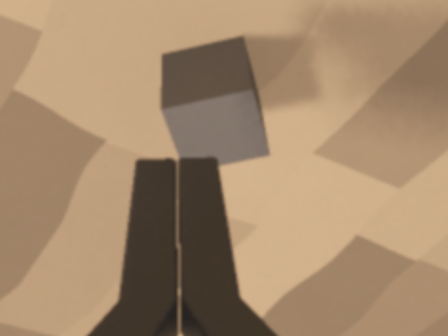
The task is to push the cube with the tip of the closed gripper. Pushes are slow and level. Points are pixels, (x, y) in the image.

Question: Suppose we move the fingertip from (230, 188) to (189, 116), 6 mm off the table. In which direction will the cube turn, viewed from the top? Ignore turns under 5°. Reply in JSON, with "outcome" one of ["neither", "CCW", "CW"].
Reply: {"outcome": "CW"}
